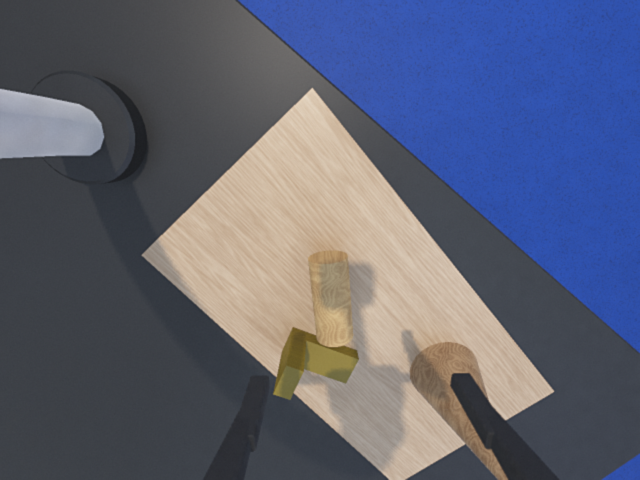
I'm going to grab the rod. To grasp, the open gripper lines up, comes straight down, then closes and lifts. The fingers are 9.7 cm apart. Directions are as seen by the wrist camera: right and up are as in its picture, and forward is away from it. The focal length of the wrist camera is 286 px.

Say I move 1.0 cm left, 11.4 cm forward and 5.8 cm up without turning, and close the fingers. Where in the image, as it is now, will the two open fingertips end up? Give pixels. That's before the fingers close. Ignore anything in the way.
(280, 259) and (384, 257)

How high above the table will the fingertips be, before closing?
2.1 cm

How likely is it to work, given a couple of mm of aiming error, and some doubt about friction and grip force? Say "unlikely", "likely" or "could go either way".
likely

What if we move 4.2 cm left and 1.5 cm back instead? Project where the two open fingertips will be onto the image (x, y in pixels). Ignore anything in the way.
(177, 397) and (377, 394)

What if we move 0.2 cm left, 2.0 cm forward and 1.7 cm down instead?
(271, 393) and (431, 391)

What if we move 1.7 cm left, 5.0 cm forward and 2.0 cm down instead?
(258, 374) and (394, 372)

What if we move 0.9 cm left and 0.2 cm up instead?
(251, 378) and (432, 376)
